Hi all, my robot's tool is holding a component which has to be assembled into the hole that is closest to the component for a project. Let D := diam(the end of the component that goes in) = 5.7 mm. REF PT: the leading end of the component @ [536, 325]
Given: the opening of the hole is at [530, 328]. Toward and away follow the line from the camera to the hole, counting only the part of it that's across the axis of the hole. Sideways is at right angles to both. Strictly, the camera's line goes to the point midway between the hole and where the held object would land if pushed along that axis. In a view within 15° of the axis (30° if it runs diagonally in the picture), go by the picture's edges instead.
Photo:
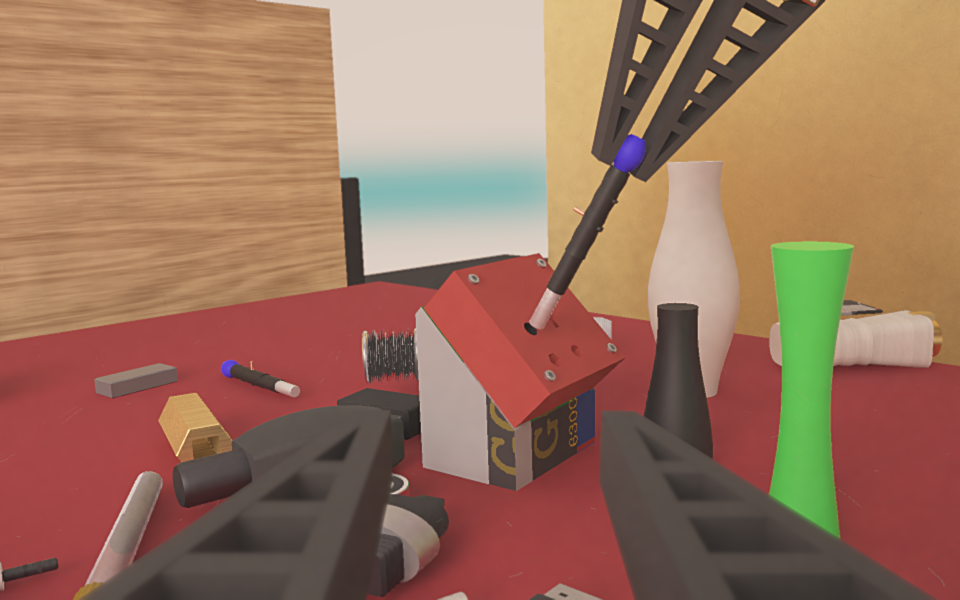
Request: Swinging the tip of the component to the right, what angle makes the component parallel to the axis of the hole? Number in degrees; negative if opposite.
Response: -14.2
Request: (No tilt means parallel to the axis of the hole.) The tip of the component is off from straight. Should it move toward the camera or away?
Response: away
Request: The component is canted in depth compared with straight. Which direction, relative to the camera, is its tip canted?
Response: Toward the camera
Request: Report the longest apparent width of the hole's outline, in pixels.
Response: 17 px
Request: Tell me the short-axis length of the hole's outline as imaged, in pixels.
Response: 9 px
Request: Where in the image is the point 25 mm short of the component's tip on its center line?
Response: [569, 264]
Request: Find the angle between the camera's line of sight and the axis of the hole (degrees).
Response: 58.3°
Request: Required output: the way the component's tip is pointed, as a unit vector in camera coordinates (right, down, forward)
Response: [-0.43, 0.85, 0.32]
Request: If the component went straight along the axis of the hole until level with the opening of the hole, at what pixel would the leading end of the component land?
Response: [532, 329]
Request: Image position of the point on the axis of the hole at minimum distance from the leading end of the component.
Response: [533, 325]
